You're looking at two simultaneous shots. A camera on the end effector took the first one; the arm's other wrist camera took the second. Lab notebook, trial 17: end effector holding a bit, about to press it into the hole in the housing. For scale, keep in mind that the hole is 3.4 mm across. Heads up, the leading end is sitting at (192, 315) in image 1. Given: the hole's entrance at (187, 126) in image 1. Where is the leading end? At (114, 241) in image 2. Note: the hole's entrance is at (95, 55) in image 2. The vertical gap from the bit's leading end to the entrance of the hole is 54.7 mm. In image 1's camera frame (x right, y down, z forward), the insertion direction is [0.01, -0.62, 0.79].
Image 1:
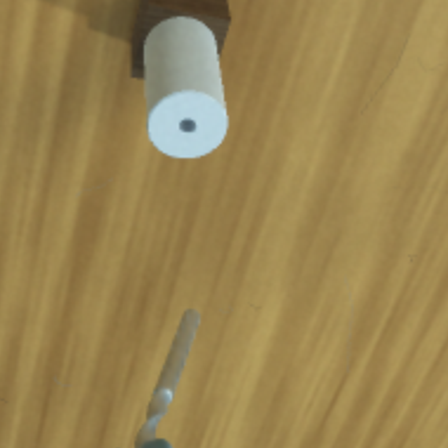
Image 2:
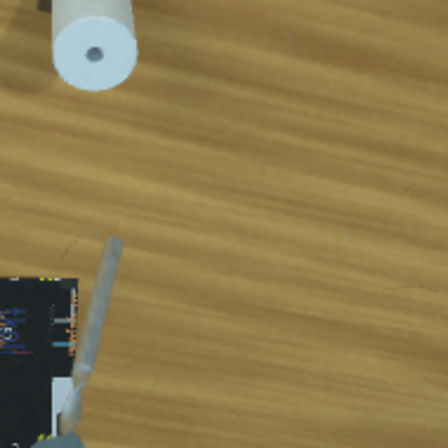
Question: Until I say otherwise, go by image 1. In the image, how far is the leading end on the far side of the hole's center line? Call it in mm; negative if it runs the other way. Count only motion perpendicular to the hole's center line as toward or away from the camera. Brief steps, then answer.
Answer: Image 1: leading end at (192, 315), hole at (187, 126)
Image 2: leading end at (114, 241), hole at (95, 55)
Let g be the gap along the axis, d the offset away from image 1's camera, and s the offset to the right in image 1
s ≈ -2.0 mm
In image 1 it looks 31.3 mm out along the axis: 0.56 g + 0.83 d + 0.01 s = 31.3
In image 2 it looks 1.1 mm across the axis (right is positive): 1.0 d + 0.05 s = 1.1
Solving: g = 54.2 mm, d = 1.2 mm
Final answer: 1.2

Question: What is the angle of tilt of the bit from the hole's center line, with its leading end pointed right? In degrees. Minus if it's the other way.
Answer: 13

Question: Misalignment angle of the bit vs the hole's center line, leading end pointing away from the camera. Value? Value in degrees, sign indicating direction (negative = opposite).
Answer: 14

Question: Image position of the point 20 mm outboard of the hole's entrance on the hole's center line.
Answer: (192, 184)

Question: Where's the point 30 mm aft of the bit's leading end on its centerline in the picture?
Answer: (152, 423)

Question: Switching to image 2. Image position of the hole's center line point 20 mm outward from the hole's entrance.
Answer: (98, 110)

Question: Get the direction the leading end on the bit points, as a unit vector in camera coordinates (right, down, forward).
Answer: [0.24, -0.77, 0.60]

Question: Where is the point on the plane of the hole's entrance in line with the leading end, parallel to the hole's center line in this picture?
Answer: (101, 64)

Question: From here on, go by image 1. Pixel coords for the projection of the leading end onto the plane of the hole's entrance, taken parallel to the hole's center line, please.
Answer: (177, 132)

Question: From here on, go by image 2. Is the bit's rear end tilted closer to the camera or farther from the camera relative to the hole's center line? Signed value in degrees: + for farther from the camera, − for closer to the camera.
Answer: 13
